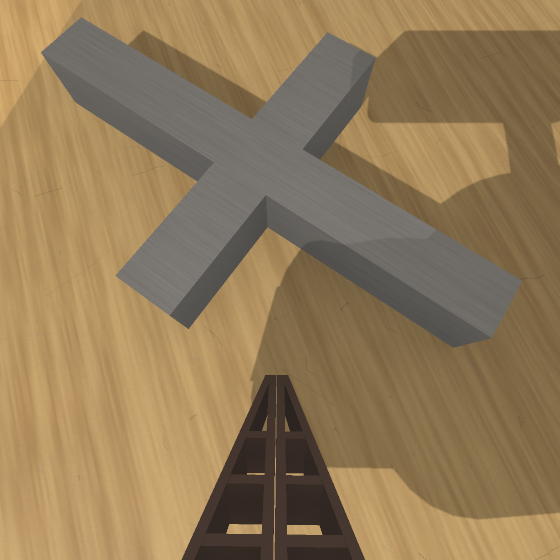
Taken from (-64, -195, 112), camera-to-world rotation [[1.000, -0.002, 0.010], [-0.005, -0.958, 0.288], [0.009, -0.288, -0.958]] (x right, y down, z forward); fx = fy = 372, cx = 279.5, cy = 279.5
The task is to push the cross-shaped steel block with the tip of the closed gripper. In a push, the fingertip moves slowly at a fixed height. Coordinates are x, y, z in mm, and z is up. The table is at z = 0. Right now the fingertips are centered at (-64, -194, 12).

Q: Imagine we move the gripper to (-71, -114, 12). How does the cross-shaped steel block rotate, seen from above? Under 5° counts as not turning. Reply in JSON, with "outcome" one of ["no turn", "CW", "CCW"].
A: {"outcome": "no turn"}

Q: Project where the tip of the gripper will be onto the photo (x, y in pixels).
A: (254, 128)

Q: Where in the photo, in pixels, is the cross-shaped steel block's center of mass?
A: (260, 176)
